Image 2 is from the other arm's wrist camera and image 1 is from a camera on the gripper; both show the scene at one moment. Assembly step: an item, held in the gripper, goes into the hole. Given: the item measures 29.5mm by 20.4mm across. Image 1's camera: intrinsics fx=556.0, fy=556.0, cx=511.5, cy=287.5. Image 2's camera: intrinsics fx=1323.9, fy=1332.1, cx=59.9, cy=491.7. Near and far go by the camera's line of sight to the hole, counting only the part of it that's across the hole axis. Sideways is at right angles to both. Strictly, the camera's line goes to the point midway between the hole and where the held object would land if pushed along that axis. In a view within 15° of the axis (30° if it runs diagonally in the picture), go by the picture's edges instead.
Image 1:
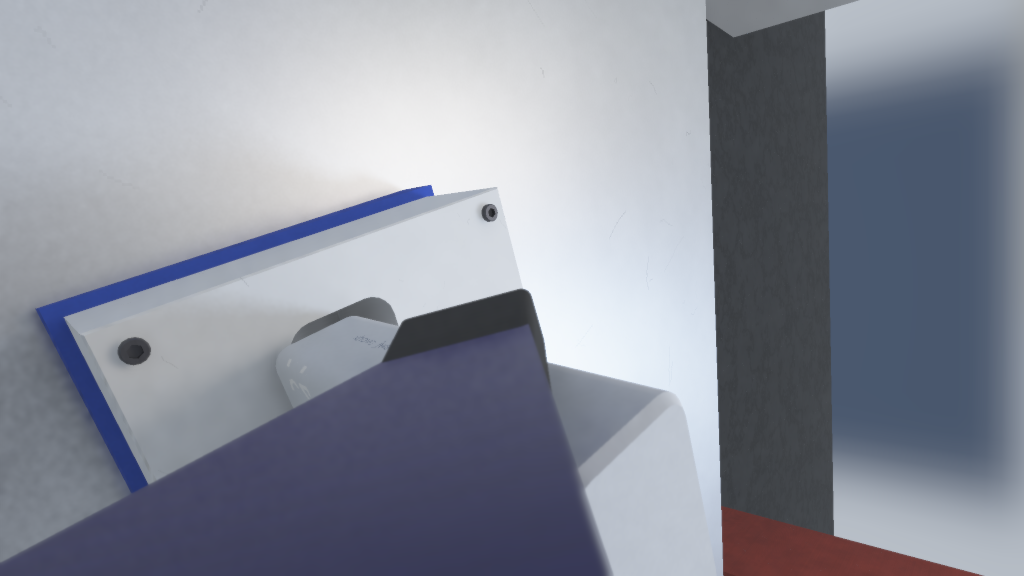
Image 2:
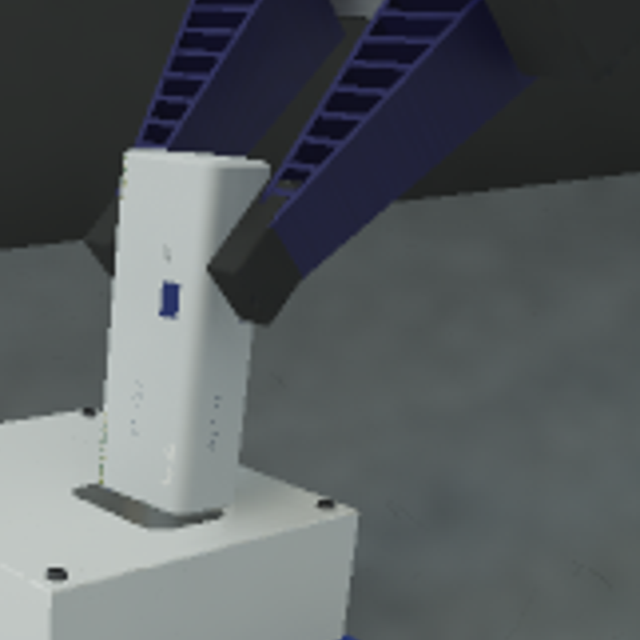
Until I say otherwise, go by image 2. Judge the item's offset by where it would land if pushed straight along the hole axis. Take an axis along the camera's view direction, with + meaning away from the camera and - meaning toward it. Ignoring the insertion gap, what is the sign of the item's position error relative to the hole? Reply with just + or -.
+

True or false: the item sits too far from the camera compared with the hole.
True

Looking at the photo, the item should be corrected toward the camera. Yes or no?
Yes

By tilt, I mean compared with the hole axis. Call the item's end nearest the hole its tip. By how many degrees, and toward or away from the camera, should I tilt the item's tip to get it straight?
2 degrees, away from the camera.

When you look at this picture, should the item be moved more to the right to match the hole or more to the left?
left

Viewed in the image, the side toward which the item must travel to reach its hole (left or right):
Left

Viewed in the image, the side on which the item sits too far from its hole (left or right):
Right
